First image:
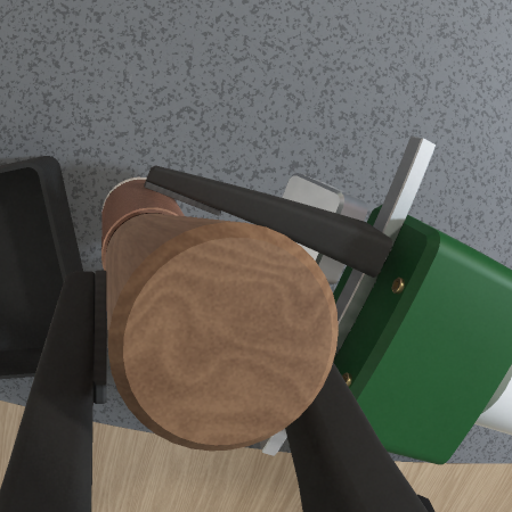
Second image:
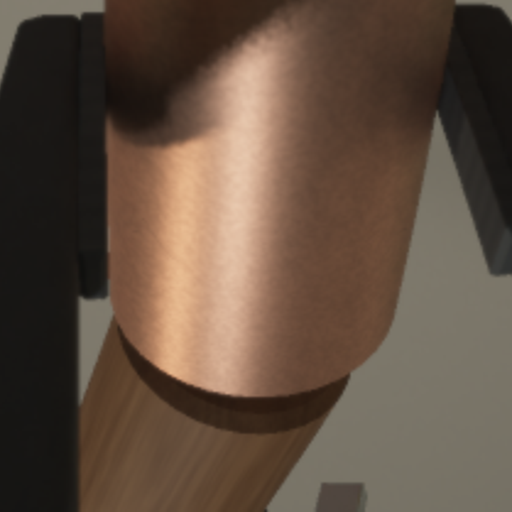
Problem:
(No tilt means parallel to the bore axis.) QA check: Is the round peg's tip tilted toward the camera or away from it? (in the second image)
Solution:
The tip is tilted 2° toward the camera.
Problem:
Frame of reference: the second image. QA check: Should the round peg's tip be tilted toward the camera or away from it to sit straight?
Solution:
The tip should be tilted 2° away from the camera.
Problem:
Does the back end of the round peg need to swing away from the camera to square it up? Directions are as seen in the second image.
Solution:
No
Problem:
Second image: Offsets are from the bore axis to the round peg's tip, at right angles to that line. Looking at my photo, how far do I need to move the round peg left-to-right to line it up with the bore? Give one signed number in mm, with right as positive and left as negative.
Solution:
+0.8 mm
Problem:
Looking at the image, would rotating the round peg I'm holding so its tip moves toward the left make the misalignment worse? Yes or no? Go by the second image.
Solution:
No
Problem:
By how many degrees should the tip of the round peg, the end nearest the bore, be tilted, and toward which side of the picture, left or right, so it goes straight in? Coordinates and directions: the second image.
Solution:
14° to the left
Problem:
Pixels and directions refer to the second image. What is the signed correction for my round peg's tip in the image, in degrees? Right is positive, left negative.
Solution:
-14°
